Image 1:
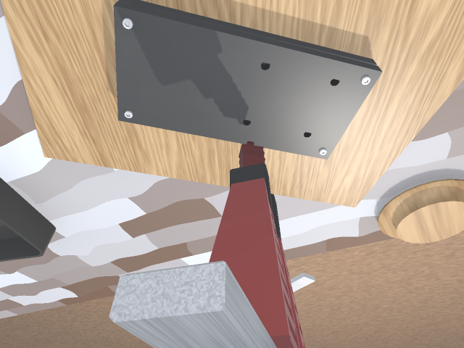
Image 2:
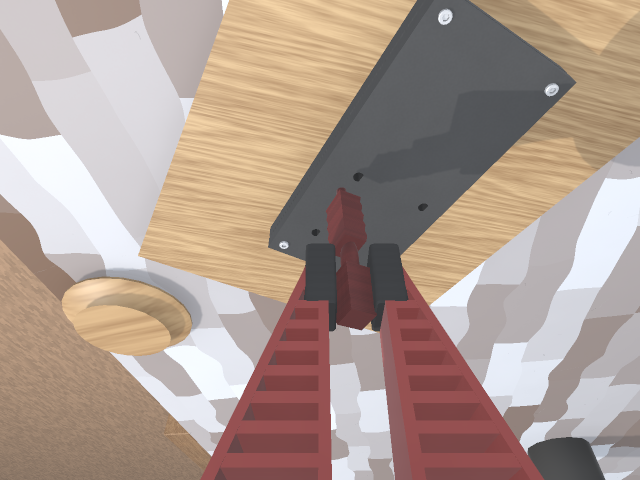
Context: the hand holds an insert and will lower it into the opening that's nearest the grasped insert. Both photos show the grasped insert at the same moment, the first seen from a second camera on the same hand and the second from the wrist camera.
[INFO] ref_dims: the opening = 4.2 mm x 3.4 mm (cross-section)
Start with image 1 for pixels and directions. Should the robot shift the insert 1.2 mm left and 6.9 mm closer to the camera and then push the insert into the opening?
No. Tilt the insert's rear end 2.3° farther from the camera, pivoting on its tip. Turn it 3.0° clockwise, as seen from its rear end. Then make that move, and guide it straight in.
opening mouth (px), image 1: (246, 122)
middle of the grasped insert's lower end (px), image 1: (250, 143)
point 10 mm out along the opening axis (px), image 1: (247, 133)
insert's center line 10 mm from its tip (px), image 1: (251, 155)
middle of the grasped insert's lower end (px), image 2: (341, 191)
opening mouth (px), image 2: (358, 177)
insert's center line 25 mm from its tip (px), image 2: (347, 239)
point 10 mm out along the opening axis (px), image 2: (360, 193)
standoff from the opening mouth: 8.9 mm
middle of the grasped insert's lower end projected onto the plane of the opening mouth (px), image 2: (340, 176)
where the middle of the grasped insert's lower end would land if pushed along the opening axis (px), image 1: (249, 132)
